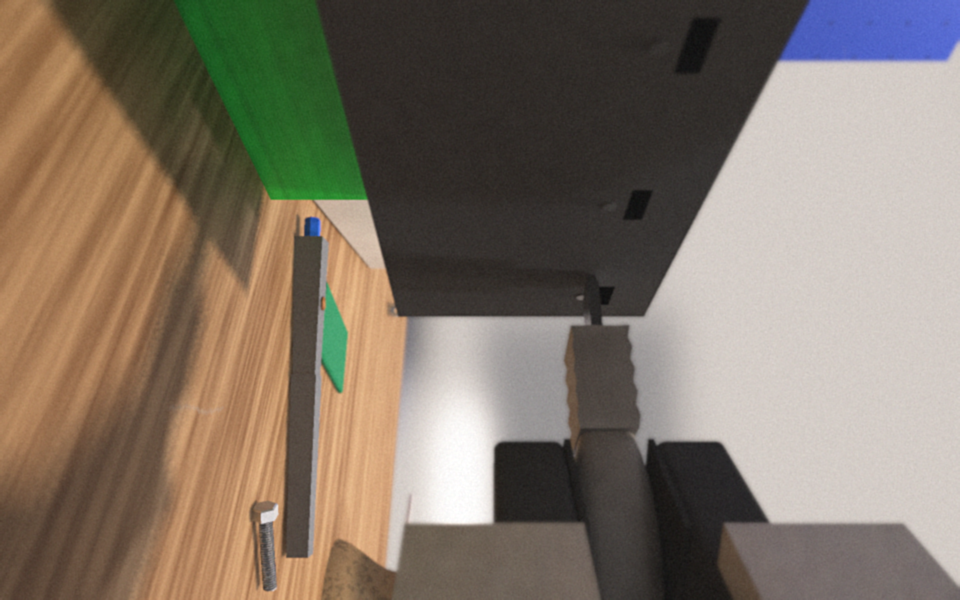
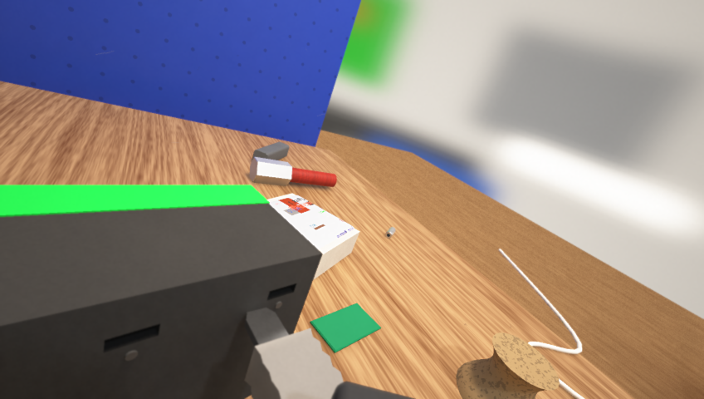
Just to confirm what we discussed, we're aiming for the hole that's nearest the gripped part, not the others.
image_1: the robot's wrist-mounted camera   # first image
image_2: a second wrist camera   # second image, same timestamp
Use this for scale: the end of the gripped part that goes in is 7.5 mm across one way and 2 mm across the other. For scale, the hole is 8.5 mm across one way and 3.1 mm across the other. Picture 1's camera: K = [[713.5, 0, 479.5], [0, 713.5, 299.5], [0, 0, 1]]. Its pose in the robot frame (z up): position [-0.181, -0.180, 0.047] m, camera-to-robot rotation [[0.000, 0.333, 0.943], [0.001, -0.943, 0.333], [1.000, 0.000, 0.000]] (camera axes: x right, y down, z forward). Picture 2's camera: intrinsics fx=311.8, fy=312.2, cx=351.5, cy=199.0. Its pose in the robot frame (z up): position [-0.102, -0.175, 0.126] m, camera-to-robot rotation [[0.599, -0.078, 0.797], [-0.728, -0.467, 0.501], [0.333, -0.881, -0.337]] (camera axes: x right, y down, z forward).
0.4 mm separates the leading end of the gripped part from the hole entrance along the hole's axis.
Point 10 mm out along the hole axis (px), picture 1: [607, 343]
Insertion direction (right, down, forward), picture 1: [0.00, -0.91, 0.42]
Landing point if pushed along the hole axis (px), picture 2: [255, 310]
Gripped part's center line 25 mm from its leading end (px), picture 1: [601, 407]
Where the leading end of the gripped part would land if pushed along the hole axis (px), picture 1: [589, 280]
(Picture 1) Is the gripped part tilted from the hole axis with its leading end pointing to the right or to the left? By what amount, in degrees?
1° left
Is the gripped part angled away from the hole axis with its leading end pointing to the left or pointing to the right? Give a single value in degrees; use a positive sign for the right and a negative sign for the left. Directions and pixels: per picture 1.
-1
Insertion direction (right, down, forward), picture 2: [-0.67, -0.47, 0.57]
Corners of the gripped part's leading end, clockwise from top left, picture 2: [247, 312], [266, 307], [265, 311], [245, 316]
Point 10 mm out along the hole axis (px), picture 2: [304, 318]
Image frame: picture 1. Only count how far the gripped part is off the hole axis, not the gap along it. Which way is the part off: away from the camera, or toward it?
toward
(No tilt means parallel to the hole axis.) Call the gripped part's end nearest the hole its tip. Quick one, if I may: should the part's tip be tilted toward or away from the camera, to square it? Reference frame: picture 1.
Toward
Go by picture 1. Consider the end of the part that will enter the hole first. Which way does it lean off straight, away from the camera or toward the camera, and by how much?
Away from the camera, 6°
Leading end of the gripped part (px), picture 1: [589, 282]
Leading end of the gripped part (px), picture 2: [256, 311]
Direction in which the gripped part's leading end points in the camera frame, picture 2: [-0.59, -0.47, 0.65]
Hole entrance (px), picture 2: [282, 291]
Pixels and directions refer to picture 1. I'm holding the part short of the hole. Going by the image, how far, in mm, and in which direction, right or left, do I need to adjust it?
2.5 mm, right
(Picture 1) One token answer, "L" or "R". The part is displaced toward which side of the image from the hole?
L
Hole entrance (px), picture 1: [603, 295]
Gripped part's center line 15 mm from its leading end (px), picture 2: [283, 361]
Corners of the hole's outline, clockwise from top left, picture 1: [599, 286], [615, 286], [608, 304], [592, 304]
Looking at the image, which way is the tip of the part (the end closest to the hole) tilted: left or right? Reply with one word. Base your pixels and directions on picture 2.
right
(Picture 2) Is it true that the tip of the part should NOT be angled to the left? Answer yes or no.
no
